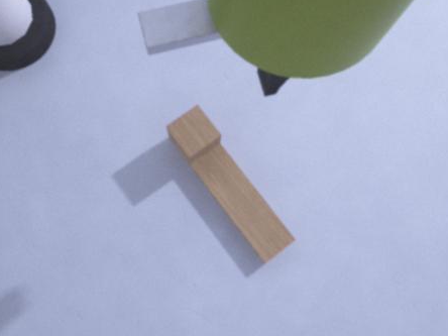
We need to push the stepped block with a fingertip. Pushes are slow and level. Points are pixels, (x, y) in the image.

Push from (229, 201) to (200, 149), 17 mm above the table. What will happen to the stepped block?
It slides along with almost no turn.
